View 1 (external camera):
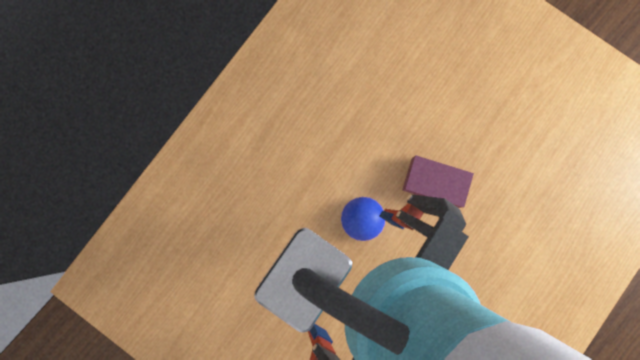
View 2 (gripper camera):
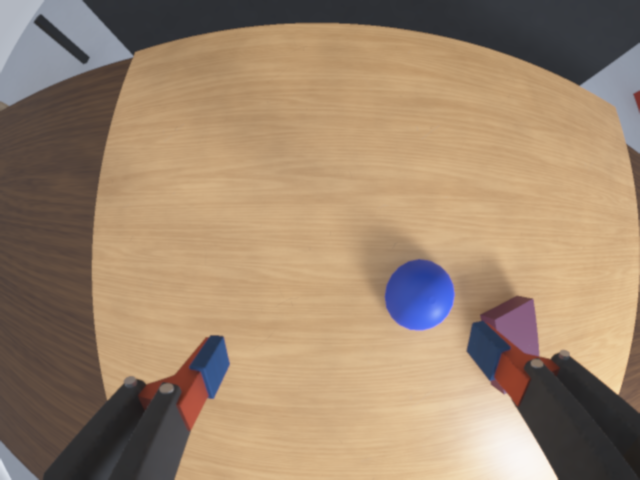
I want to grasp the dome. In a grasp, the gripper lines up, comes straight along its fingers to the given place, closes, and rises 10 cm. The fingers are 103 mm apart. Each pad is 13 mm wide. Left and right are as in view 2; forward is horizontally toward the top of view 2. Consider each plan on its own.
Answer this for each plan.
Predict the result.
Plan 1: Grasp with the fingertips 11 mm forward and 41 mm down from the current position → A finger hits the dome on the way in.
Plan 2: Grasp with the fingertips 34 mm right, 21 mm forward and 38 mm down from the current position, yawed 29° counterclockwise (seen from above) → It slips out of the fingers as they lift.
